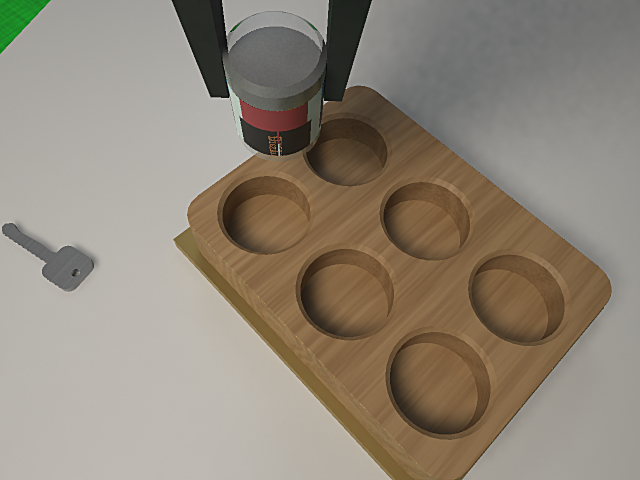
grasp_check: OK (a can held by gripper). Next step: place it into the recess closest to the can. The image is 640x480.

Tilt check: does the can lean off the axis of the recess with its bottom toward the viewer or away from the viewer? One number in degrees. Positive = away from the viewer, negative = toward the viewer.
8
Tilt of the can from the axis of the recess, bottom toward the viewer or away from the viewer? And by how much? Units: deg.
away, 8 degrees
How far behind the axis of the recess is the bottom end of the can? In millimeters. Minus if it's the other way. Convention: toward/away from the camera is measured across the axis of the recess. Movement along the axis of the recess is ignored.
3.9
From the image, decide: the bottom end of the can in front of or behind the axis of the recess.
behind
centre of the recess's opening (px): (266, 210)
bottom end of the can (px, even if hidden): (279, 126)
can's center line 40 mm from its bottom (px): (274, 53)
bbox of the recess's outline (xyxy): [221, 173, 310, 250]
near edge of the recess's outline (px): (269, 250)
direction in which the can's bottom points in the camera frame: [-0.04, 0.32, 0.95]
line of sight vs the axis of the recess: 30 degrees
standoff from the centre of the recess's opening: 52.6 mm
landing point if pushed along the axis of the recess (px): (282, 202)
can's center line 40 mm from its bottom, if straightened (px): (274, 38)
